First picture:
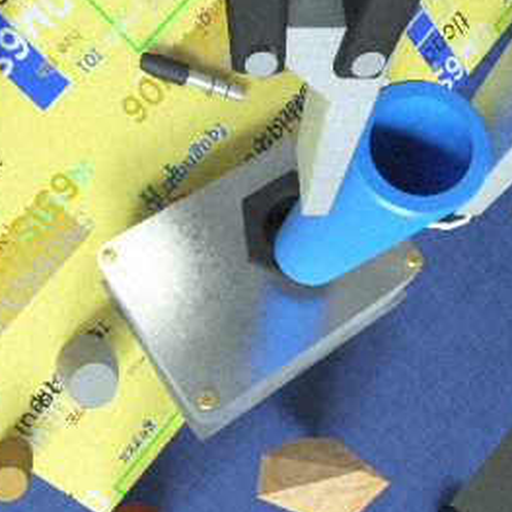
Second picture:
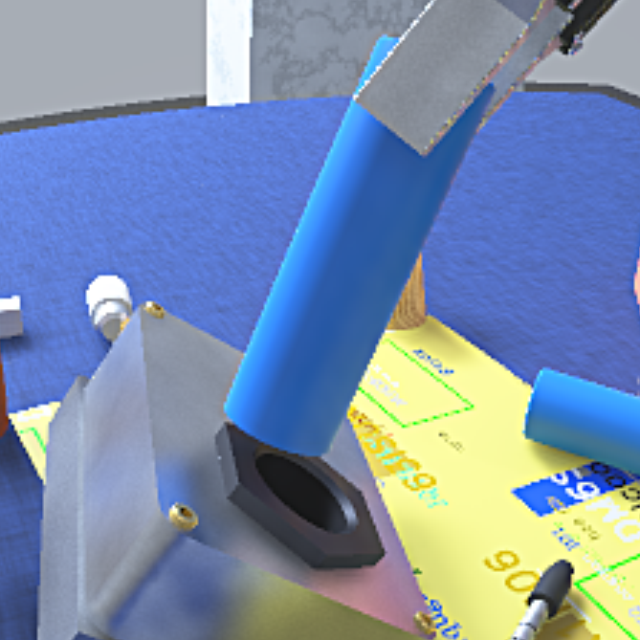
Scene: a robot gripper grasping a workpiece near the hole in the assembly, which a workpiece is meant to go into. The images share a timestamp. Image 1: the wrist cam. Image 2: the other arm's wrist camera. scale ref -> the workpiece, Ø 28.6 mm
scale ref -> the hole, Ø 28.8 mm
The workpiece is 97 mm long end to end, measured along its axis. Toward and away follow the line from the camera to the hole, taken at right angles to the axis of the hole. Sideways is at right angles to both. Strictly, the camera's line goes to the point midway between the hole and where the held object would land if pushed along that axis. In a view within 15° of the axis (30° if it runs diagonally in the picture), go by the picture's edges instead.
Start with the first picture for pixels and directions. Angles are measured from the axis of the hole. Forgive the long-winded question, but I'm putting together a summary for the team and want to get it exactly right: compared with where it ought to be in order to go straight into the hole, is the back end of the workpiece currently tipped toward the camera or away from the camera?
Toward
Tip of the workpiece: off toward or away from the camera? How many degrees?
Away, 13°
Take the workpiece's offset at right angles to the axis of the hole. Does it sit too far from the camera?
No.
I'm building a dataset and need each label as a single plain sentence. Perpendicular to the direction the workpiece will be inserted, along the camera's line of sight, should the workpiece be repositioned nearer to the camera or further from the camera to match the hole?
It should be repositioned further from the camera.
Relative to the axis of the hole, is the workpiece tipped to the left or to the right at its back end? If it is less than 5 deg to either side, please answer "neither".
right
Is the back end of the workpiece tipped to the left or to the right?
right
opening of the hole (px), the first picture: (300, 223)
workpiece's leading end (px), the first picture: (311, 248)
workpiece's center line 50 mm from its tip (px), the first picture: (350, 211)
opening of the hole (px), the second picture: (306, 487)
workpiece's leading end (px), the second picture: (277, 426)
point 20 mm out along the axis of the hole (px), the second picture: (354, 430)
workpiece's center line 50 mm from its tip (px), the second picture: (358, 241)
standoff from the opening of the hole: 8.3 mm
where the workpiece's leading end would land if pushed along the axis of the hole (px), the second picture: (258, 450)
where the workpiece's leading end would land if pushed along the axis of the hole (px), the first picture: (307, 257)
